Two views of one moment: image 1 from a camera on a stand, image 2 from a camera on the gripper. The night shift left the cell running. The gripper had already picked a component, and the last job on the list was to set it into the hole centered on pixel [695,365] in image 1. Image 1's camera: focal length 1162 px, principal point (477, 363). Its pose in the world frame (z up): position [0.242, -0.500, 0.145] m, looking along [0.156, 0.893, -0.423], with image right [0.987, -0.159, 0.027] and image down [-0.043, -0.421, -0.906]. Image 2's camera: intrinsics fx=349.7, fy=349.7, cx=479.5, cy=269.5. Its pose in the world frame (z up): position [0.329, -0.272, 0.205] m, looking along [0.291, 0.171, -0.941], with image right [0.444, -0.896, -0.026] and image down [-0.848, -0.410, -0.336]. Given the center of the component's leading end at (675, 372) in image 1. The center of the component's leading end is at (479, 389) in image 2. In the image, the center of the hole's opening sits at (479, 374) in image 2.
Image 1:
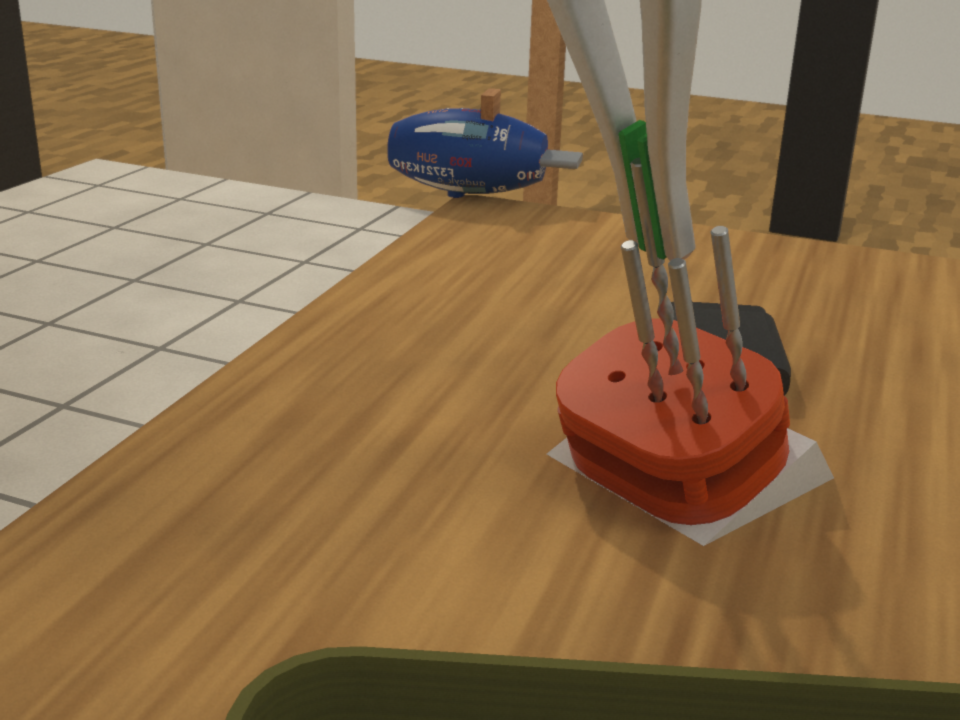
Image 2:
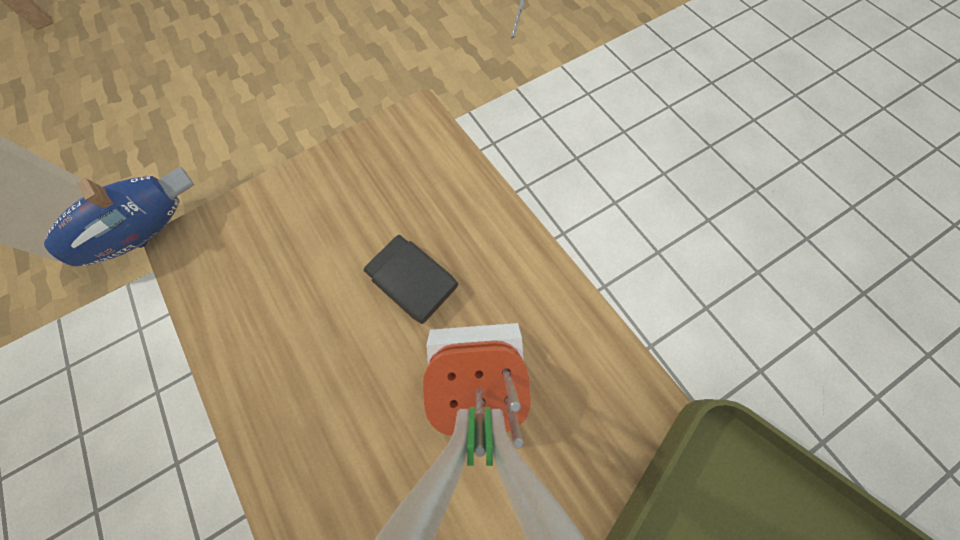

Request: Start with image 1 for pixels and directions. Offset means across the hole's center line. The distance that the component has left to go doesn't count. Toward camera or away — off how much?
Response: 4.3 mm toward the camera.
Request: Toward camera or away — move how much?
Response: 4.3 mm away from the camera.
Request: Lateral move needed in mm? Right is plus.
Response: 4.7 mm
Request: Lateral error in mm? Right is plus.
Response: -4.7 mm
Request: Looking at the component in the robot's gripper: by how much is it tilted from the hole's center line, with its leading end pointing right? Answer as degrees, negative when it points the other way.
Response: 0
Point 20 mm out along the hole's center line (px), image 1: (684, 297)
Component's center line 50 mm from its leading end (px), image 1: (643, 188)
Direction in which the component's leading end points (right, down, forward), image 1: [0.23, 0.77, 0.60]
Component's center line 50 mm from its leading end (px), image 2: (479, 441)
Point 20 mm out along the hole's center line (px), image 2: (479, 388)
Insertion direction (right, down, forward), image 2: [0.00, 0.00, 1.00]
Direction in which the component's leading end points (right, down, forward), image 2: [0.00, 0.00, 1.00]
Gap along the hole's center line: 2.3 mm
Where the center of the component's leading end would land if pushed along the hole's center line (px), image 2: (479, 388)
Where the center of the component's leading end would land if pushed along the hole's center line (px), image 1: (677, 379)
